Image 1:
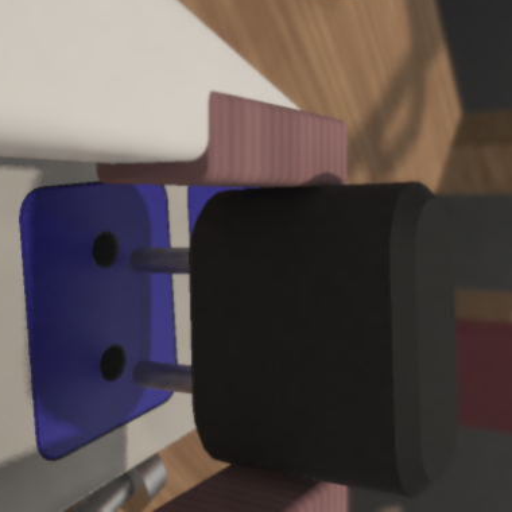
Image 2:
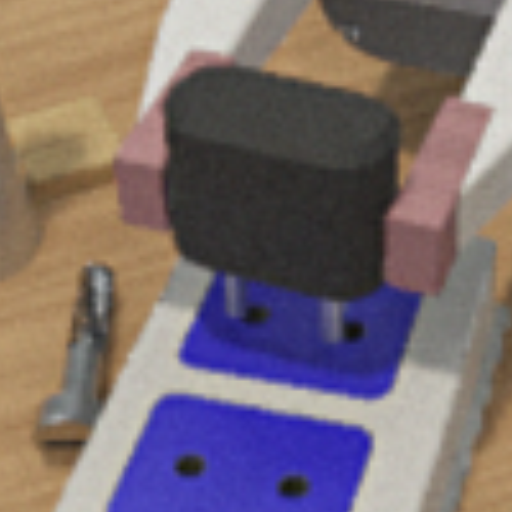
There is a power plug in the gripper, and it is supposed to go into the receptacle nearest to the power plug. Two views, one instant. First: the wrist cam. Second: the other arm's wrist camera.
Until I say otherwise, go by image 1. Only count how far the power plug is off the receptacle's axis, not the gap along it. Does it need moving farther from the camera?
No.
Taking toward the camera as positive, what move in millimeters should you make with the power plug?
4.3 mm
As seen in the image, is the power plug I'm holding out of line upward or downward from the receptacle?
downward
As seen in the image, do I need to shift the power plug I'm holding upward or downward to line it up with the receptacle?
upward
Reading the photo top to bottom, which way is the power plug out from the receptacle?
Toward the bottom
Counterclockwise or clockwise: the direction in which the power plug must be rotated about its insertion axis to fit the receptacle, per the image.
counterclockwise
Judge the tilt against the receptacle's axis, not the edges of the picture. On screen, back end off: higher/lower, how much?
Higher, 2°
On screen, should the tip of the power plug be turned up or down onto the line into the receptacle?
up
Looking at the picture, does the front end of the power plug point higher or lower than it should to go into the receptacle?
lower
